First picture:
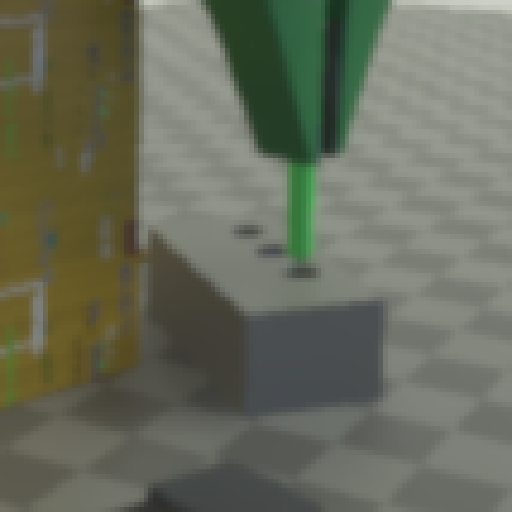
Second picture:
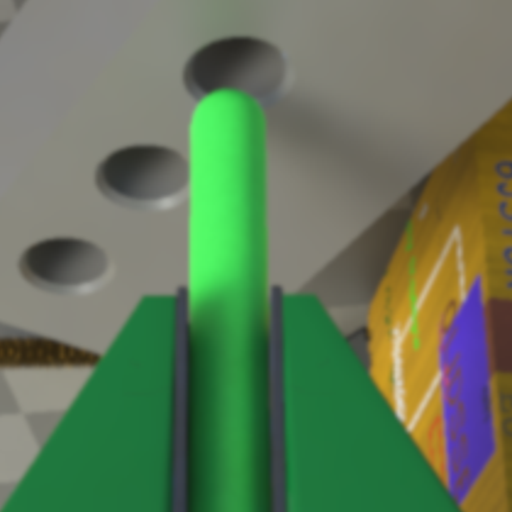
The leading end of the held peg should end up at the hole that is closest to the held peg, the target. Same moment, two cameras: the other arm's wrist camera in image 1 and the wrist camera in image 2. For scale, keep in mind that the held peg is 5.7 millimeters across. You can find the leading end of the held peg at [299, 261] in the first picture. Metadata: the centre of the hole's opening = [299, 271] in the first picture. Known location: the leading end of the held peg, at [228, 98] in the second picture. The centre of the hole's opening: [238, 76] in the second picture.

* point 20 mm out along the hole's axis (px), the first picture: [301, 177]
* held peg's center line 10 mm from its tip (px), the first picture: [300, 214]
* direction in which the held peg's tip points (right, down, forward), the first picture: [-0.01, 0.99, 0.13]
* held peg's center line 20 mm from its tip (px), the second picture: [229, 310]
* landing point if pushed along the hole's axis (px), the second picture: [228, 81]
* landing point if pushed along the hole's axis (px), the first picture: [299, 269]

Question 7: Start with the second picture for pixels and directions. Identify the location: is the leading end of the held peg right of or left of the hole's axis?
left

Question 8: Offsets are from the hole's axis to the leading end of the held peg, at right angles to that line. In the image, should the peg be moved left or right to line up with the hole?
Right

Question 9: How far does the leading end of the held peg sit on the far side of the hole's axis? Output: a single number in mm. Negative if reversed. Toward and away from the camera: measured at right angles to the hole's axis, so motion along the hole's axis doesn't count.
1
